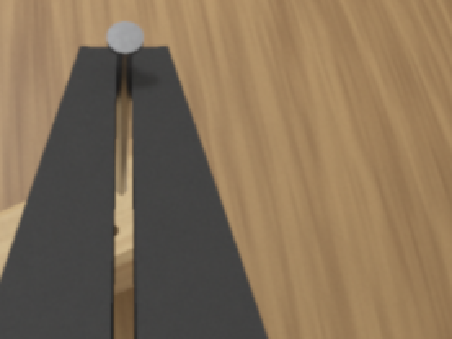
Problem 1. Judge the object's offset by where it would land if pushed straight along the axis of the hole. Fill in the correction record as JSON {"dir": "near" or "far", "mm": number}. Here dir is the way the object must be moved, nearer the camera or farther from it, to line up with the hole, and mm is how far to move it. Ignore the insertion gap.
{"dir": "far", "mm": 2.4}

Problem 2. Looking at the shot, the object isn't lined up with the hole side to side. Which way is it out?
Right

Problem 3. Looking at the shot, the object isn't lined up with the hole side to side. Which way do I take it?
Left

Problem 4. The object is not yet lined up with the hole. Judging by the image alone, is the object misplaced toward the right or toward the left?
Toward the right

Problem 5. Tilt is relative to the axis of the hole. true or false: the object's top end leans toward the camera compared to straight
true

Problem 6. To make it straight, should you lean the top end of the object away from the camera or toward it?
away
